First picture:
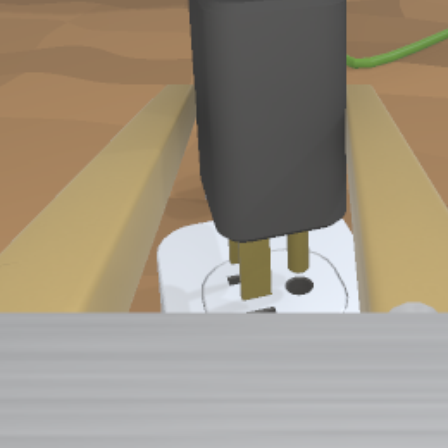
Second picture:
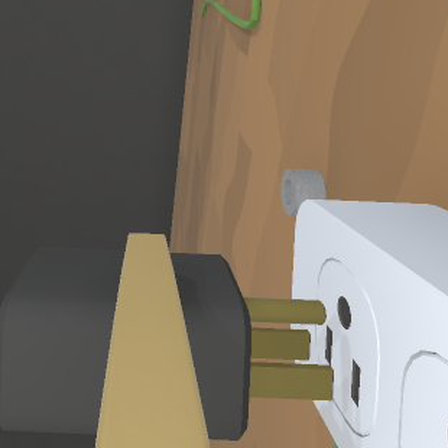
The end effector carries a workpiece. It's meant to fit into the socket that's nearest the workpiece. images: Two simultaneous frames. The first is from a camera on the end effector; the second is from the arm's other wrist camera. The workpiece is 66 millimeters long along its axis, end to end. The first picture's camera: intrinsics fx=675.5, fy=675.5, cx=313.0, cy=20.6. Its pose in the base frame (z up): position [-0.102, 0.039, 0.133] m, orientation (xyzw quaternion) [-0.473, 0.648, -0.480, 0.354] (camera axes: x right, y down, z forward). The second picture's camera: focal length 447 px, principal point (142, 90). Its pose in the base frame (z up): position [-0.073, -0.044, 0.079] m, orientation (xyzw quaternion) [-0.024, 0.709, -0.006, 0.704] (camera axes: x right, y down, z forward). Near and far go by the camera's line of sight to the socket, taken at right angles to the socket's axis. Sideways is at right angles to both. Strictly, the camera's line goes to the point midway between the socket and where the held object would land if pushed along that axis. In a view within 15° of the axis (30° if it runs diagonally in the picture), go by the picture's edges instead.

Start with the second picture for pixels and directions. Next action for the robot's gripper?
It's lined up and straight, so slide it straight in.
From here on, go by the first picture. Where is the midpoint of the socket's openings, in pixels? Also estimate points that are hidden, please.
(274, 290)
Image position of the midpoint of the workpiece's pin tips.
(272, 273)
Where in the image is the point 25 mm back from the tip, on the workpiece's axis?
(269, 171)
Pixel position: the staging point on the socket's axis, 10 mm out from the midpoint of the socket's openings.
(273, 252)
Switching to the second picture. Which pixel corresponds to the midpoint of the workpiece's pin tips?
(321, 339)
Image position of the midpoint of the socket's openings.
(342, 339)
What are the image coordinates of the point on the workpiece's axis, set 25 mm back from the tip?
(205, 334)
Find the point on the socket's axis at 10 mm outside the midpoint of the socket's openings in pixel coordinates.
(296, 337)
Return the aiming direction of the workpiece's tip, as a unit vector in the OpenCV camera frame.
[1.00, 0.04, -0.01]
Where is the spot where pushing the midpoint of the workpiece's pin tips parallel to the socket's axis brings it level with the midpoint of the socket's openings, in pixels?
(342, 340)
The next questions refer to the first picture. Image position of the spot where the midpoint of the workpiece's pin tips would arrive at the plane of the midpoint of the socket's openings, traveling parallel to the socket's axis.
(273, 291)
